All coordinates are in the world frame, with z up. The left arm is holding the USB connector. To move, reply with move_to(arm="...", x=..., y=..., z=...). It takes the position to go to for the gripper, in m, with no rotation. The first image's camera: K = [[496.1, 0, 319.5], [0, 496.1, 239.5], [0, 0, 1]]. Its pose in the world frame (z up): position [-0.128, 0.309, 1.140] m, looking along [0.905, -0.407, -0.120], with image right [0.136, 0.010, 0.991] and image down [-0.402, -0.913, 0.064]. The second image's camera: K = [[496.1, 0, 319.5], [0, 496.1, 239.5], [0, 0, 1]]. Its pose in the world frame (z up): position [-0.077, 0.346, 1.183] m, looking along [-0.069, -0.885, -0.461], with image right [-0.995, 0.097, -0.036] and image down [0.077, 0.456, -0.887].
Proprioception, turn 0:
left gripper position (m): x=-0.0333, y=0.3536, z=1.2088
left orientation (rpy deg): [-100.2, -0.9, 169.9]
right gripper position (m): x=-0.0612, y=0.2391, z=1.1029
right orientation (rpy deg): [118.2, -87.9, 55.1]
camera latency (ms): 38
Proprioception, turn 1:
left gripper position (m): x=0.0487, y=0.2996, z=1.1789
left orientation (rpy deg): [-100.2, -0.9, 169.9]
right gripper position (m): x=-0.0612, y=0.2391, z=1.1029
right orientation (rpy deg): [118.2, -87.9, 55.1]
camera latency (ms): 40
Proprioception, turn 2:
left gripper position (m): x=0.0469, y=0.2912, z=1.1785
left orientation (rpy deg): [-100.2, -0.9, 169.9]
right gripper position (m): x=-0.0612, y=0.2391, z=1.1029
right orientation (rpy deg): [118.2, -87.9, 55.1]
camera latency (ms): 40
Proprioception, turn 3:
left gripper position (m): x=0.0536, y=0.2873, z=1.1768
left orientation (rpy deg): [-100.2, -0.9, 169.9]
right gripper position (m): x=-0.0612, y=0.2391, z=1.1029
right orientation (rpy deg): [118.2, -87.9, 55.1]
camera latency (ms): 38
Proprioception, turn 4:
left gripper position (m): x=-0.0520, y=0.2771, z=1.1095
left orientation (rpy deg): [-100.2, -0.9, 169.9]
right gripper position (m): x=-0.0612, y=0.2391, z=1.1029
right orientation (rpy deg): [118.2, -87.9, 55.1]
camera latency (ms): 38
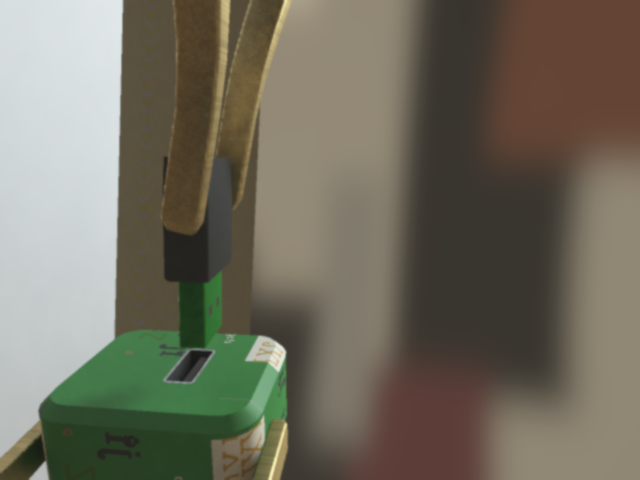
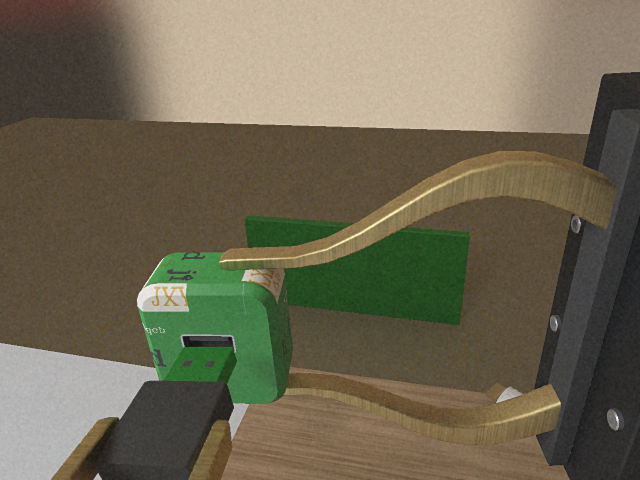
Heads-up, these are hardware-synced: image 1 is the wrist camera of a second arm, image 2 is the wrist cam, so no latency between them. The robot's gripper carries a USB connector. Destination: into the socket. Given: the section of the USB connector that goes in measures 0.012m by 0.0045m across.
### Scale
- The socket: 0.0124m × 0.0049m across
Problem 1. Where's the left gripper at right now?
x=-0.0520, y=0.2771, z=1.1095
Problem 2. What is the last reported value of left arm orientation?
[-100.2, -0.9, 169.9]
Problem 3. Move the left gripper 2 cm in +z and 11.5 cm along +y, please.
move_to(arm="left", x=-0.0520, y=0.3921, z=1.1295)
